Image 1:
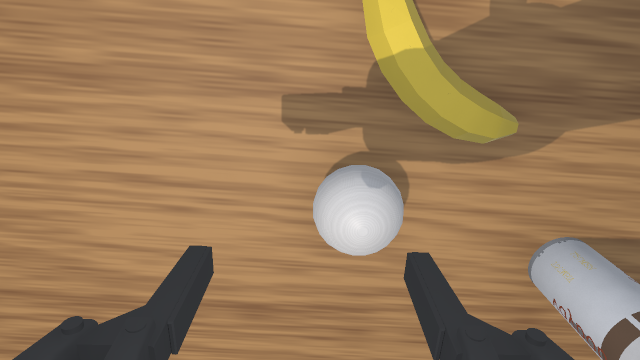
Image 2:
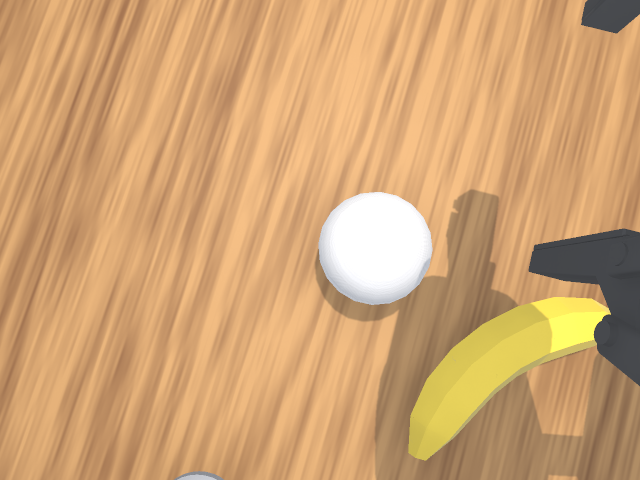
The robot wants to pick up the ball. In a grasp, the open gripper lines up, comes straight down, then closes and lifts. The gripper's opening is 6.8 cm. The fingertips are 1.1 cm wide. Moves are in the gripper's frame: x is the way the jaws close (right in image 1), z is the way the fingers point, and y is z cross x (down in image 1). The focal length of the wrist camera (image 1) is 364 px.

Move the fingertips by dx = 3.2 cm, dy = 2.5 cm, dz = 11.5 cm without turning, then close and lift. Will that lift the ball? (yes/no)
yes
